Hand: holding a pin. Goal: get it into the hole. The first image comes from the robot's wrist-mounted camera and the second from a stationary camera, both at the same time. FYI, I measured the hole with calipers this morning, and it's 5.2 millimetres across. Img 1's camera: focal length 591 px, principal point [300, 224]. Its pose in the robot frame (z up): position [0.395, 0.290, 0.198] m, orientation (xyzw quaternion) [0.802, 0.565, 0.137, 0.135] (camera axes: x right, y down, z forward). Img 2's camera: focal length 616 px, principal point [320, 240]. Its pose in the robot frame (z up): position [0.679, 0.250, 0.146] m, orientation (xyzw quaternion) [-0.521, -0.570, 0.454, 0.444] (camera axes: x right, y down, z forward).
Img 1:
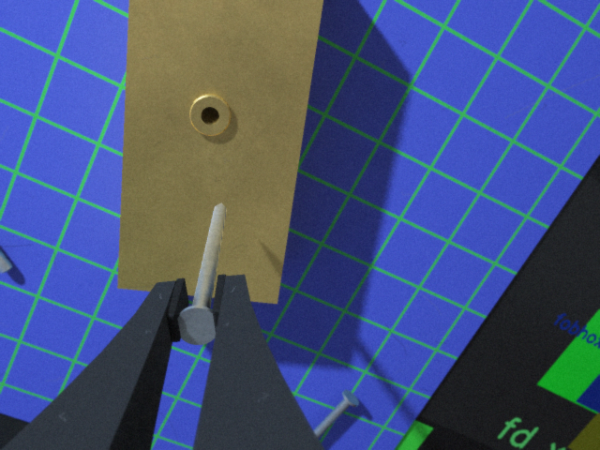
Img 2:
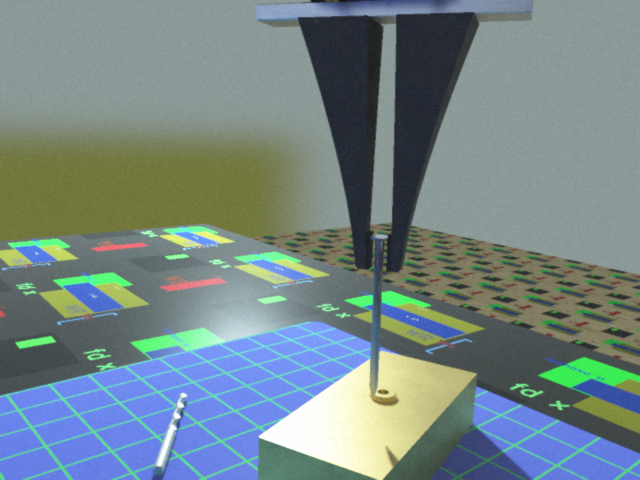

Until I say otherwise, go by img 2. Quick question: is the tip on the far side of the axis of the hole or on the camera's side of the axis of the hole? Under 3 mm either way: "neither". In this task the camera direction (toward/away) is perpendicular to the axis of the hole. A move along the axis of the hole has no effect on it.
Camera's side
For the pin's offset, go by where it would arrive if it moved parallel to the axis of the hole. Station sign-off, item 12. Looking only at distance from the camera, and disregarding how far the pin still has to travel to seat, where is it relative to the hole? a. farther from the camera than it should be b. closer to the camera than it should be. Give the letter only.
b
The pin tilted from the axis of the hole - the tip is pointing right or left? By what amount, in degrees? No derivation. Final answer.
Right, 0.6°
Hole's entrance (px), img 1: [210, 116]
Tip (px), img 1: [221, 203]
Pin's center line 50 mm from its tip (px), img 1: [205, 284]
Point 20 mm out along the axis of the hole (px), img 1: [204, 131]
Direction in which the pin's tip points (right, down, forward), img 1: [-0.06, -0.37, 0.93]
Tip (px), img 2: [373, 398]
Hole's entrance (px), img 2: [383, 391]
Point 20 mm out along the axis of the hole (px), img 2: [385, 349]
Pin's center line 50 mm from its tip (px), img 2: [378, 278]
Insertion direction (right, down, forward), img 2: [-0.03, 0.98, 0.19]
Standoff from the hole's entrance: 7.6 mm
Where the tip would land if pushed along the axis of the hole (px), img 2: [372, 416]
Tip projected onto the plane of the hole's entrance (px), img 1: [222, 195]
